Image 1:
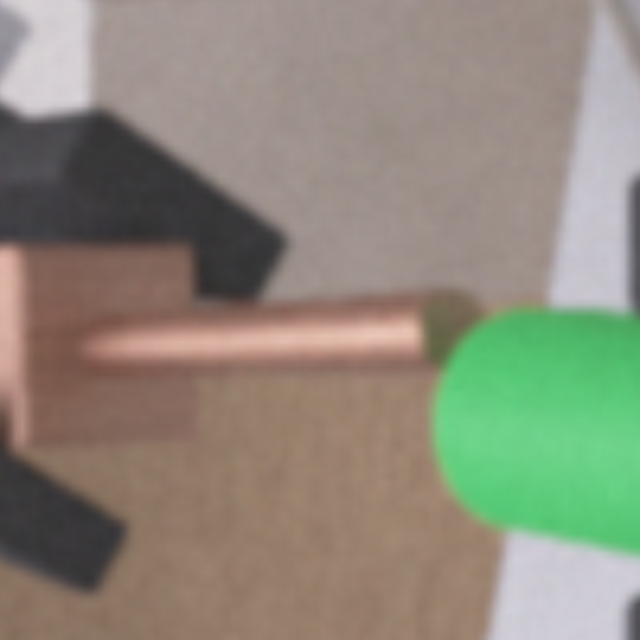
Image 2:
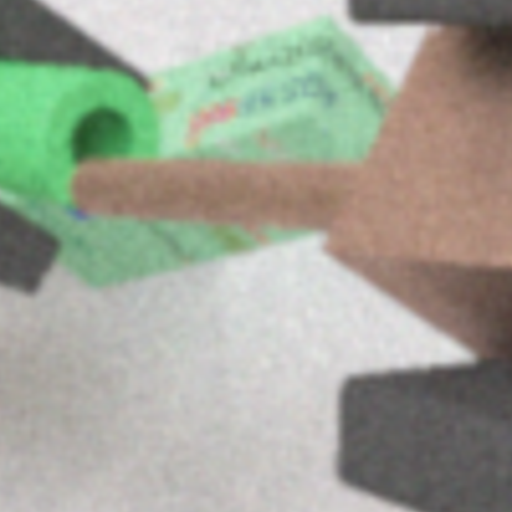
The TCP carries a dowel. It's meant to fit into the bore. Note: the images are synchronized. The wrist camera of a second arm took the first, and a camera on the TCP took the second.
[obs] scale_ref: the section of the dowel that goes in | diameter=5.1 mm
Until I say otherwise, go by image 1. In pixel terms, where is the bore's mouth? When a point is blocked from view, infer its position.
[530, 419]
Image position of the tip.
[453, 330]
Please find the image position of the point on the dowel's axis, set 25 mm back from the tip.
[260, 339]
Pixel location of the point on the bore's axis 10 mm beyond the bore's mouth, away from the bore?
[446, 408]
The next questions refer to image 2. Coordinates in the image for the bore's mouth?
[103, 143]
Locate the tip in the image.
[95, 187]
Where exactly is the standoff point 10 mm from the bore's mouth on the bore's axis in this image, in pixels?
[156, 151]
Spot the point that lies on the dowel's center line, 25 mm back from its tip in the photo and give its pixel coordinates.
[242, 193]
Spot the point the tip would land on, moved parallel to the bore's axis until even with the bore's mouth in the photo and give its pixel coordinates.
[63, 180]
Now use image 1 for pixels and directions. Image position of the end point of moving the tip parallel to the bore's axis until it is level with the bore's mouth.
[506, 333]
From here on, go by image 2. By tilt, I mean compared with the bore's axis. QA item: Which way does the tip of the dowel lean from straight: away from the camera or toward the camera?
The tip leans 2° away from the camera.
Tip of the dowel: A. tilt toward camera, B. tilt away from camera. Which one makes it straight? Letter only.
A
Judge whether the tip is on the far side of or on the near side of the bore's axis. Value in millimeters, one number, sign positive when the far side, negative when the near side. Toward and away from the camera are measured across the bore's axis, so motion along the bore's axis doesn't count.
-3
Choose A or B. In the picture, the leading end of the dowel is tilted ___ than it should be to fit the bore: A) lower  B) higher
A
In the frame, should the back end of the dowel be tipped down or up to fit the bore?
down
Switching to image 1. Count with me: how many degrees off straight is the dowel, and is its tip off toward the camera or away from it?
3 degrees, away from the camera.
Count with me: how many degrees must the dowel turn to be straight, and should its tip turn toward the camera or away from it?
3 degrees, toward the camera.
